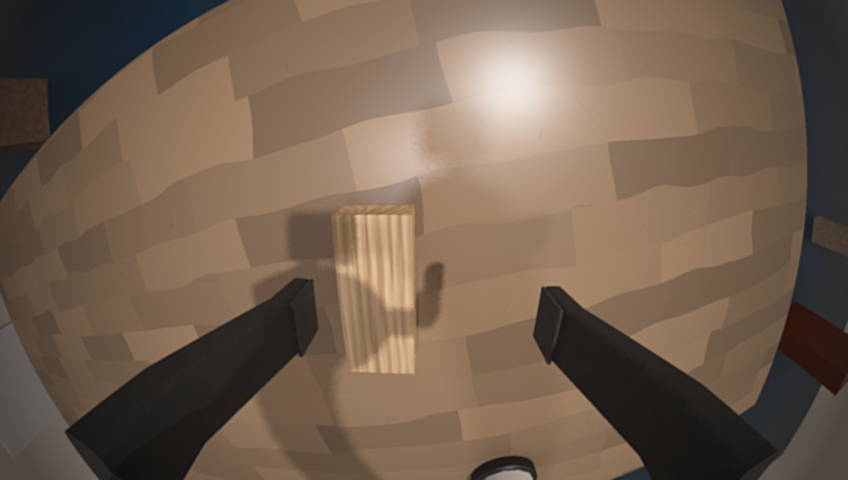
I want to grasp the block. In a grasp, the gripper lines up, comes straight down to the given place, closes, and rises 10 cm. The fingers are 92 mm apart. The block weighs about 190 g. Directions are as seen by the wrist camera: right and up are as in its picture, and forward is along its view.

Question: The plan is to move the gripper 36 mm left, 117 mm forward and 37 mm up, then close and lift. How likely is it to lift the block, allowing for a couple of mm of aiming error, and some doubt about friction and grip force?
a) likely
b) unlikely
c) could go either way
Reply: a

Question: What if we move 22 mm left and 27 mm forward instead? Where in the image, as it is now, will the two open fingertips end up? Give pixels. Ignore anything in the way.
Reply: [292, 292] and [476, 301]

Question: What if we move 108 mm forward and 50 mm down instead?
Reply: [364, 342] and [486, 345]
